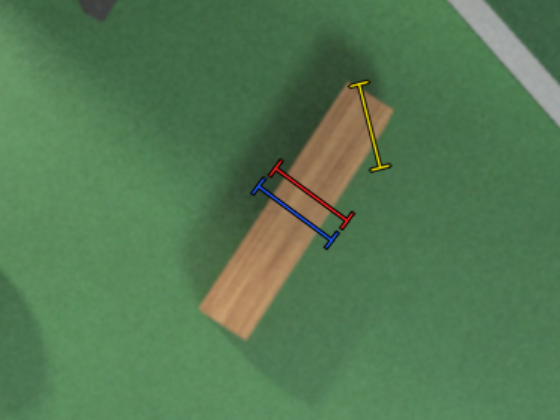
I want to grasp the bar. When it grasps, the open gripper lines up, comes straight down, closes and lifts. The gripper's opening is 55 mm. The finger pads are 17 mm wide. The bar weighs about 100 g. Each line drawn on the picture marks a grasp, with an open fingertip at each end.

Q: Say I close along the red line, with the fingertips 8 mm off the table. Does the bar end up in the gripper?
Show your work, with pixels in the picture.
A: Open fingertips: [275, 168] and [347, 220]
Way in: clear.
The fingers overlap it by 24 mm from their tips.
Width at the pads: 32 mm
Once gripped, the pads press on it head-on.
Weight: about 100 g
Center of mass: [297, 211], 15 mm horizontally from the middle of where it's gripped
The pads can hold that.
Answer: Yes
